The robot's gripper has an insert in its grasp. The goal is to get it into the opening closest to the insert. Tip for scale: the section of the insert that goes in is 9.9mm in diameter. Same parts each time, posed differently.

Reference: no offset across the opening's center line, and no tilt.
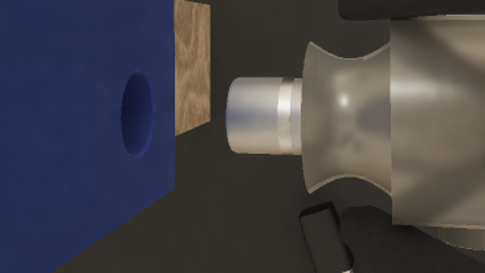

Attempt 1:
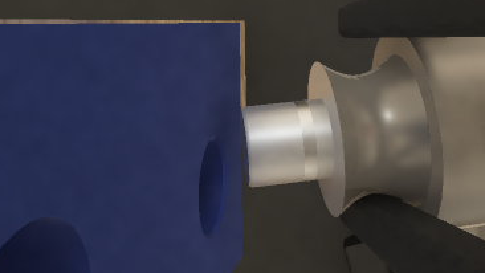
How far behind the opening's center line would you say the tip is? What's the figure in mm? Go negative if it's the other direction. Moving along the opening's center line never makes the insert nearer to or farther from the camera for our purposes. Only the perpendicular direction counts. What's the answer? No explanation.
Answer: 2

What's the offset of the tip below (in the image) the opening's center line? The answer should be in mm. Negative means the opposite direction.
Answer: -5

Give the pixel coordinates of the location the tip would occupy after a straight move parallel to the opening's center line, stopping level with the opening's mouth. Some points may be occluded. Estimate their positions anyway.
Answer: (219, 146)

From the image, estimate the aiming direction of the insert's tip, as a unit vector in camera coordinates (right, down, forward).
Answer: [-0.99, 0.09, -0.12]

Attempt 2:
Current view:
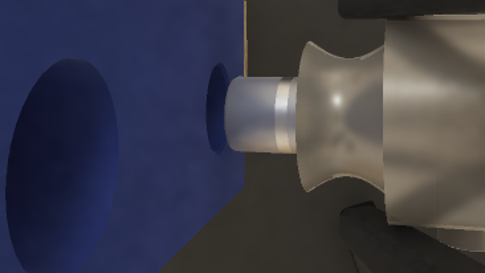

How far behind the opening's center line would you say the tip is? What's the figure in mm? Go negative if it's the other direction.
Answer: 1

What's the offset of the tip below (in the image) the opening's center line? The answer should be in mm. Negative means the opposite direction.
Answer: 1

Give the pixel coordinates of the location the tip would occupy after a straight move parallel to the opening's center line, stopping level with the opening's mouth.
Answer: (221, 113)

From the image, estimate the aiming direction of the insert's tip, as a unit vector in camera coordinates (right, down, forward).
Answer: [-0.97, 0.01, 0.25]

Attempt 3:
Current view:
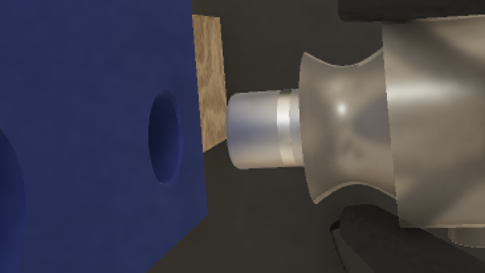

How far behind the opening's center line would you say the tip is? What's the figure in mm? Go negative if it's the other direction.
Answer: 5

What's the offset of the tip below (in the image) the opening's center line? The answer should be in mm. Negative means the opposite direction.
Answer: 0

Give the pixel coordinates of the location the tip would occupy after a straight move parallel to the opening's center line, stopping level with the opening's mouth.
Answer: (181, 134)

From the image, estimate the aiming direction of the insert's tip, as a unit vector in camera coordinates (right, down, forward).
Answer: [-0.97, 0.09, 0.20]

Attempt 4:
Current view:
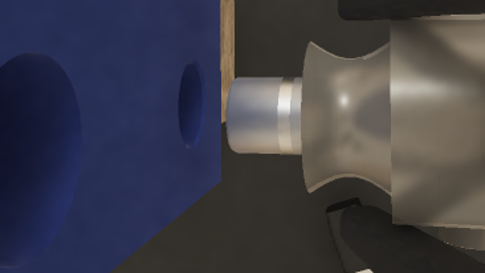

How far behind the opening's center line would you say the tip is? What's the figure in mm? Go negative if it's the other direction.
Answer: -1

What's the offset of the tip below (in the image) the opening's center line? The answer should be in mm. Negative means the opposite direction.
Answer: 1

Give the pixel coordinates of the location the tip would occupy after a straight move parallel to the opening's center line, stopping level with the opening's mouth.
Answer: (190, 113)

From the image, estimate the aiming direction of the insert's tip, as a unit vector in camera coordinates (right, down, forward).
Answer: [-0.98, 0.01, 0.20]
